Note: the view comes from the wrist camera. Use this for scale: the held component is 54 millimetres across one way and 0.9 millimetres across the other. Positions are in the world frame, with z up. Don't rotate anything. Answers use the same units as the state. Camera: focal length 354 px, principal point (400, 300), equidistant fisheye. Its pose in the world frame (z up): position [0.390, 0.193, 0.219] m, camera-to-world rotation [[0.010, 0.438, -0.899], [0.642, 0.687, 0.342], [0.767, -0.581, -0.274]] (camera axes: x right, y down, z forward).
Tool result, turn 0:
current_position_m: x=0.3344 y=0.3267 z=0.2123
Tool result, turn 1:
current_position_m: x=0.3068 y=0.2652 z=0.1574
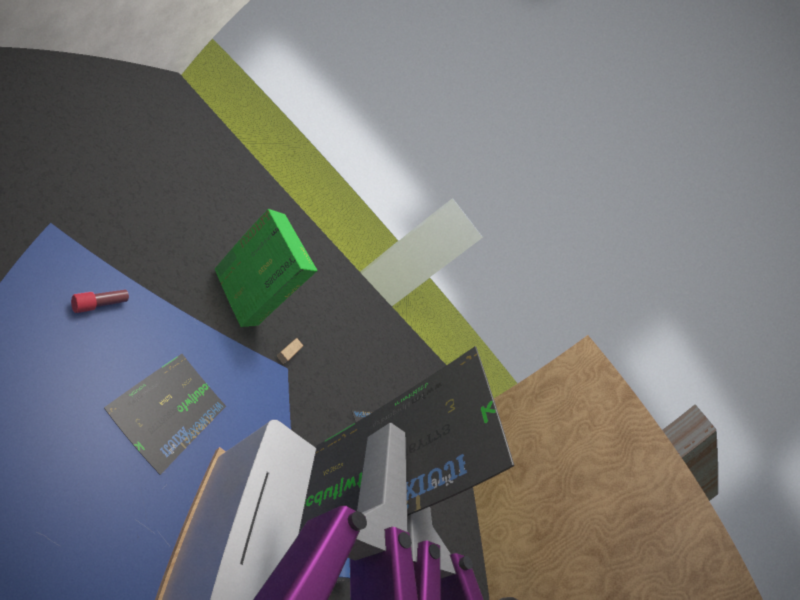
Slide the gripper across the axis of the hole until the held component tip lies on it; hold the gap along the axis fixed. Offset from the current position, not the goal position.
x=0.0001 y=0.0001 z=0.0000
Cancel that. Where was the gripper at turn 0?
x=0.3344 y=0.3267 z=0.2123
